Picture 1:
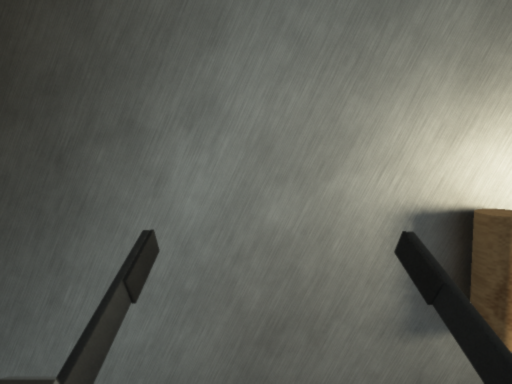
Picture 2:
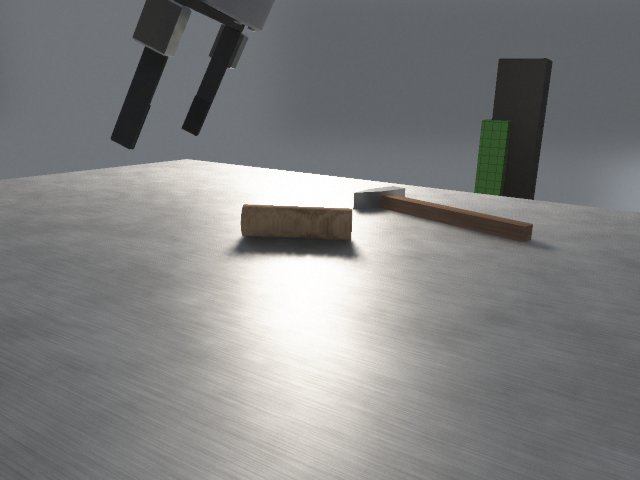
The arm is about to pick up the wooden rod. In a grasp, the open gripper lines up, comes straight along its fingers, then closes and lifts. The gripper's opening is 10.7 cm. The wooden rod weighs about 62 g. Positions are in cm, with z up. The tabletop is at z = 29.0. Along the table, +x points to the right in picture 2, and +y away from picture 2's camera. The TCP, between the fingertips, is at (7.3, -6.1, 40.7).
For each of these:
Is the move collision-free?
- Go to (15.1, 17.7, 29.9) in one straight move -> No.
